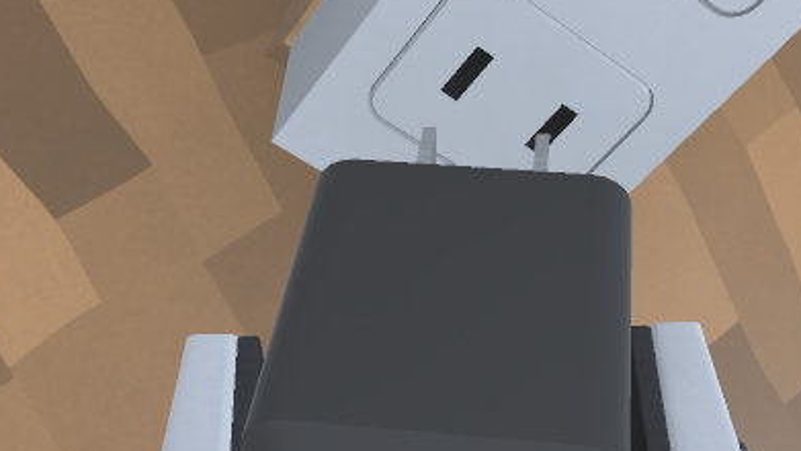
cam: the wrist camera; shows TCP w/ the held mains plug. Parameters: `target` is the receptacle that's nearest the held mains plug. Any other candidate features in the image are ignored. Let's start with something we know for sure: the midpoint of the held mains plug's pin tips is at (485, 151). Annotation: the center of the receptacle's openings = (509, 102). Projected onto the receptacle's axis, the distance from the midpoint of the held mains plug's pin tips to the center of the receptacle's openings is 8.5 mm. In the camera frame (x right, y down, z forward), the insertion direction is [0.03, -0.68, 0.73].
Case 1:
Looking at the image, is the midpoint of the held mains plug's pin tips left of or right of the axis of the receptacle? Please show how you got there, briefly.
Leading end at (485, 151), receptacle at (509, 102)
Gap along the axis ≈ 8.5 mm
Pushed straight in, it lands at (485, 111)
Its miss has a component of 24.6 px left
Scale that way ≈ 8.45 px/mm
Offset = 24.6 / 8.45 = 2.9 mm
Answer: left

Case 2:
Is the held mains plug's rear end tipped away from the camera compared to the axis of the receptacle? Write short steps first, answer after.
Leading end at (485, 151)
30 mm back along its center line: (459, 334)
If it were straight, that would be at (488, 327)
The difference has a component of 7.1 px away from the camera
At about 7.67 px/mm, that's 7.1 / 7.67 = 0.9 mm
Its rear end leans asin(0.9 / 30) = 2° that way, so its leading end points toward the camera
Answer: yes

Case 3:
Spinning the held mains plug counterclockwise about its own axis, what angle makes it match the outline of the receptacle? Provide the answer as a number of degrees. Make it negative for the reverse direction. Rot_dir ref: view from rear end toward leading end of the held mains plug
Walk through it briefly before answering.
Across its leading end, its midline runs from (424, 147) to (548, 155)
Matched to the receptacle, that would run from (436, 117) to (534, 184)
So it's rolled about 36° counterclockwise
Answer: -36

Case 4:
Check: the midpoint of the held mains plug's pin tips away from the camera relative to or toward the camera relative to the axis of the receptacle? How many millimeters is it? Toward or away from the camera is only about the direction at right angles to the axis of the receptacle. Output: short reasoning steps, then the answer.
Leading end at (485, 151), receptacle at (509, 102)
Gap along the axis ≈ 8.5 mm
Pushed straight in, it lands at (485, 111)
Its miss has a component of 7.8 px away from the camera
Scale that way ≈ 7.29 px/mm
Offset = 7.8 / 7.29 = 1.1 mm
Answer: away, 1.1 mm

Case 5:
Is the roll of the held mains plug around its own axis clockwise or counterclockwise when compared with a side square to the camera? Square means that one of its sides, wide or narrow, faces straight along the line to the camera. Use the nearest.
counterclockwise
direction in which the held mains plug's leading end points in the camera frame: [0.12, -0.71, 0.70]
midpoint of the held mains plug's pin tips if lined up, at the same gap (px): (511, 142)
